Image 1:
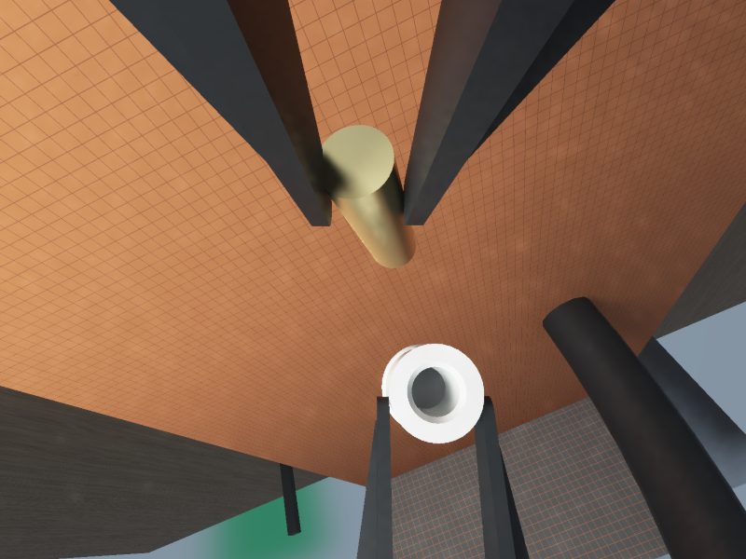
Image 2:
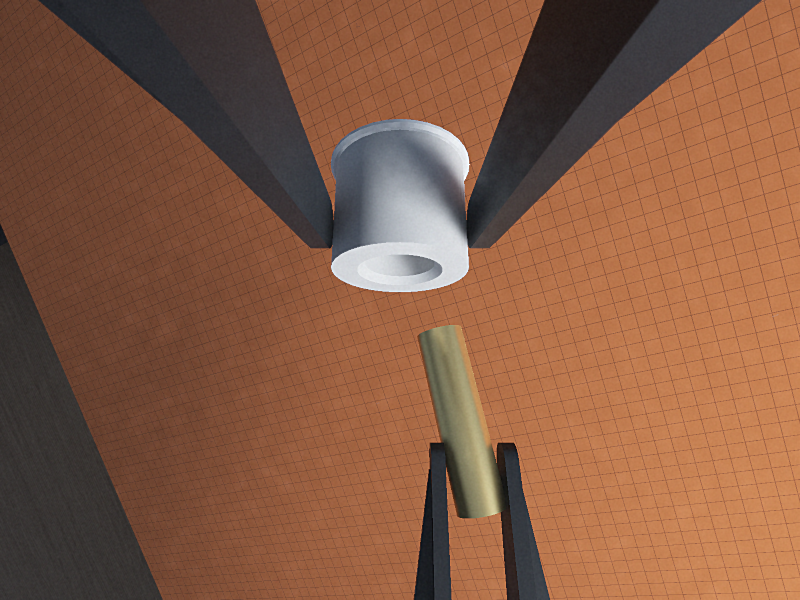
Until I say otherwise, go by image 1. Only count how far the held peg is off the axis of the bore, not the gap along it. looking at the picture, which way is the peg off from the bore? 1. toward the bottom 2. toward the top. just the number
2
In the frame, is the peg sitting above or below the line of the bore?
Above
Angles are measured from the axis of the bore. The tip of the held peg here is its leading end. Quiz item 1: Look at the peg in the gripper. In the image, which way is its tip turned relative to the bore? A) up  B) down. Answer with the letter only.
A
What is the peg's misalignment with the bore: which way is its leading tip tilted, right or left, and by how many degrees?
Right, 12 degrees
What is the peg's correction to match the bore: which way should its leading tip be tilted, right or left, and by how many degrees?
Left, 12 degrees
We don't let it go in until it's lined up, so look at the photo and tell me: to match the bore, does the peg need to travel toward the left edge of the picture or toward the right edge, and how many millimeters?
Toward the right edge, 14.3 mm
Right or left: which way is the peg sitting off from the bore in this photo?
left
